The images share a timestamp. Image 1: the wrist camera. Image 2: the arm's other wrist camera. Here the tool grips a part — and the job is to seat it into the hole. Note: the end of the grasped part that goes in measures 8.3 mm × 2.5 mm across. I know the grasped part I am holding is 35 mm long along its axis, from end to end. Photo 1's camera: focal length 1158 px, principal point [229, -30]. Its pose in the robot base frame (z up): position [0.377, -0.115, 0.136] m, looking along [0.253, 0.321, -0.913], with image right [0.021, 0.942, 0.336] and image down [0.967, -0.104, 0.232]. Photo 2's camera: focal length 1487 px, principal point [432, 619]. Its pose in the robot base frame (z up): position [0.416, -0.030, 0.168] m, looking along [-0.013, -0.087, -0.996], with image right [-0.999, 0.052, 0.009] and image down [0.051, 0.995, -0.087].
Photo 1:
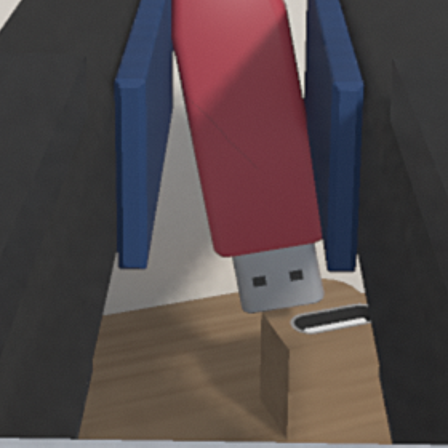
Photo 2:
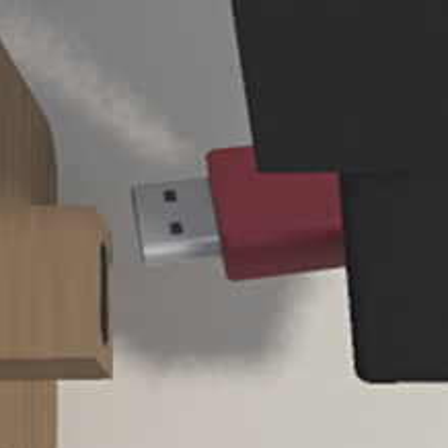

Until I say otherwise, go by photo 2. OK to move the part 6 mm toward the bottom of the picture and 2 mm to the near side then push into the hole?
No. Tilt the part's tail end 6.1° toward the bottom of the picture and 10.1° to the near side, pivoting on its tip. Twist it 20.3° counterclockwise, as seen from its tail end. Then make that move, and slide it straight in.
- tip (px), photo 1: [283, 303]
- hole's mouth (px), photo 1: [335, 318]
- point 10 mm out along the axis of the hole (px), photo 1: [339, 228]
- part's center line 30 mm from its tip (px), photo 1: [228, 12]
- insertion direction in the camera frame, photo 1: [-0.01, 0.97, 0.24]
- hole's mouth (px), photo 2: [103, 294]
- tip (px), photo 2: [136, 226]
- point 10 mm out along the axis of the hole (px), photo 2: [218, 292]
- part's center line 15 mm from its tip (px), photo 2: [305, 205]
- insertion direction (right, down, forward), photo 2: [-1.00, 0.02, -0.01]
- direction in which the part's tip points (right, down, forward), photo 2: [-0.97, 0.16, -0.15]
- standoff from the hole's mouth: 3 mm
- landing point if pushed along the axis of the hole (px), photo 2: [103, 227]
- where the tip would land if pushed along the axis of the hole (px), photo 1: [282, 330]
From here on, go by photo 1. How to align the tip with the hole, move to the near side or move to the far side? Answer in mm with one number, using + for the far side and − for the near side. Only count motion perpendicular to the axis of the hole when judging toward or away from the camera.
3
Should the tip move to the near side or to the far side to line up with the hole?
far side
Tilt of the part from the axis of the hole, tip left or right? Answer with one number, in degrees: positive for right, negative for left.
11.3
